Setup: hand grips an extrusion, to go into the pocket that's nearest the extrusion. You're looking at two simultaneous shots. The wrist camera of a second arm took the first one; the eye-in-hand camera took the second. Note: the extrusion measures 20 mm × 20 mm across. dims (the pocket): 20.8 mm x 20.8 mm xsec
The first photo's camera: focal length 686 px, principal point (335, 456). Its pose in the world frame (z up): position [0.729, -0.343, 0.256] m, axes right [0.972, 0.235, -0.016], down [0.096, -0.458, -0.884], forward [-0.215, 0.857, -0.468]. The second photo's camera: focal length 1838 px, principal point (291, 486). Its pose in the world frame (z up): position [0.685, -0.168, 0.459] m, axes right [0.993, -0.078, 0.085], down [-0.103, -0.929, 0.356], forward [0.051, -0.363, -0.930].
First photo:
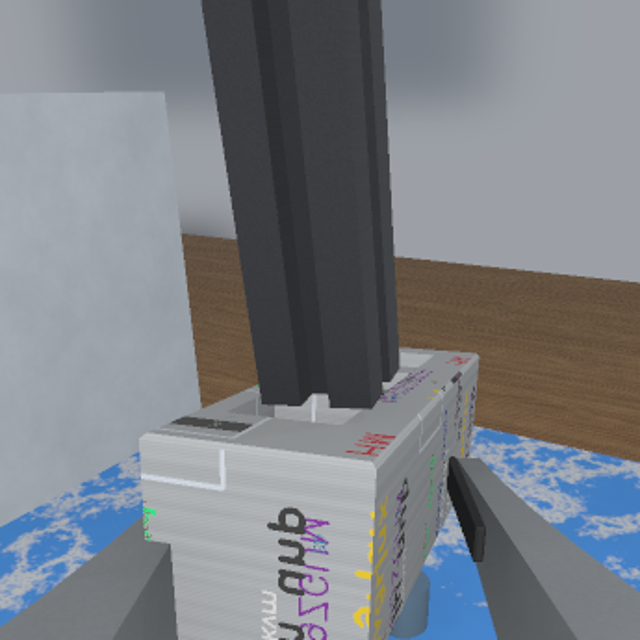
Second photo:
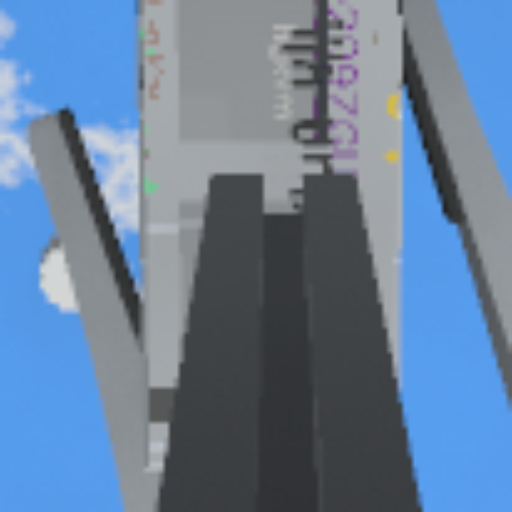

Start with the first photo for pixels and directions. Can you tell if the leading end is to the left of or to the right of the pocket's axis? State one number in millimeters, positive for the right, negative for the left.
5.2
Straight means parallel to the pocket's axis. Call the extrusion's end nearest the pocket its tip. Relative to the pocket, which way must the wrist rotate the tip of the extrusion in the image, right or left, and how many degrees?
Left, 7 degrees
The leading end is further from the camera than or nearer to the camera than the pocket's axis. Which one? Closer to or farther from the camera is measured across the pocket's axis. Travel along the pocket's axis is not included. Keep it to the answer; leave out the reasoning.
further
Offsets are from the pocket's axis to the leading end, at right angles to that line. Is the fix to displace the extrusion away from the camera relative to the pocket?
No
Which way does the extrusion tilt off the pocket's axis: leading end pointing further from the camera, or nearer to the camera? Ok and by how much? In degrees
further, 9 deg
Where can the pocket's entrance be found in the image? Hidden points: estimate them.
(304, 405)
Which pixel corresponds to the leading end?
(333, 385)
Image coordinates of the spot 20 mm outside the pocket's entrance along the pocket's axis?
(306, 291)
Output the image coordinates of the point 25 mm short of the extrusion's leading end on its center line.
(319, 244)
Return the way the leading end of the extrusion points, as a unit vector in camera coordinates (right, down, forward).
[0.09, 0.89, 0.45]
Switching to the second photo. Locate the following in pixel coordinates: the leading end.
(283, 245)
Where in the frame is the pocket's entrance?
(254, 276)
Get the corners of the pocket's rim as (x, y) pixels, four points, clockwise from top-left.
(179, 201), (327, 201), (327, 348), (181, 350)
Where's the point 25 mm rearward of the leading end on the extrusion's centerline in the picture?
(283, 293)
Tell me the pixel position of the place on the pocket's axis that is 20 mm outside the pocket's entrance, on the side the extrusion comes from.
(261, 286)
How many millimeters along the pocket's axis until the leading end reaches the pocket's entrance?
3.2 mm
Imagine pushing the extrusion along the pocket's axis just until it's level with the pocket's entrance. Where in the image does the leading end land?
(281, 244)
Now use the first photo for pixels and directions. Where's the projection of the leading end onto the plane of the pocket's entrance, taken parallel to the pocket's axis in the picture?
(333, 402)
